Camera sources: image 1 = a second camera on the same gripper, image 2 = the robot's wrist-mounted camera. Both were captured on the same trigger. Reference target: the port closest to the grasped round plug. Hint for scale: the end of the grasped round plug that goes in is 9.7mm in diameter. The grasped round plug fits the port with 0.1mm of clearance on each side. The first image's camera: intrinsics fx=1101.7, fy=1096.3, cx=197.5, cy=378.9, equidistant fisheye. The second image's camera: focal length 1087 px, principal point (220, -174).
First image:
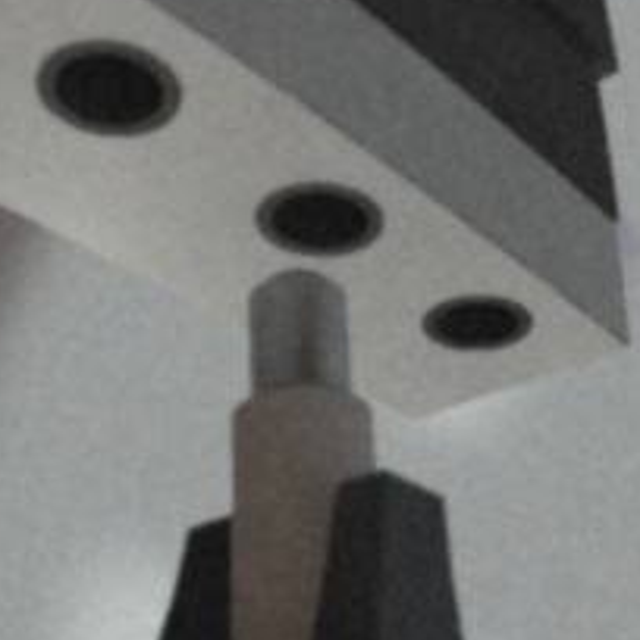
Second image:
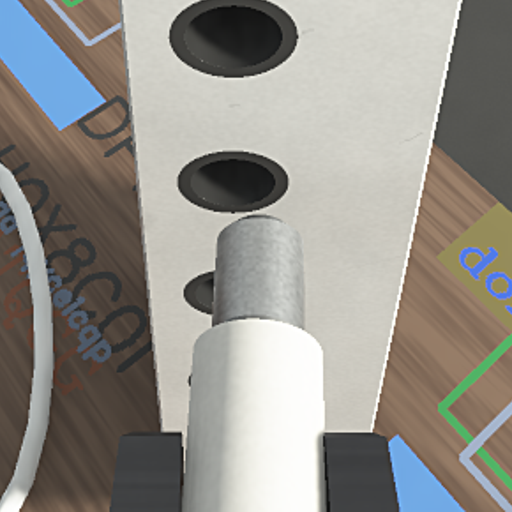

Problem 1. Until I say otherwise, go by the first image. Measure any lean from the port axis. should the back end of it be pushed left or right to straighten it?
left
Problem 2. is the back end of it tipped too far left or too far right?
right
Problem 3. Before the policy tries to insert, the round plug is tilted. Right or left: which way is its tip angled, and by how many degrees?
Left, 5 degrees
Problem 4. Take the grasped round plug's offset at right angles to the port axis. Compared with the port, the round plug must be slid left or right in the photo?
Right
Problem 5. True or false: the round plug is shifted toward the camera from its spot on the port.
False
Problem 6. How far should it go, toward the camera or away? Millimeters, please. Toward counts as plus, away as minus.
+2.4 mm
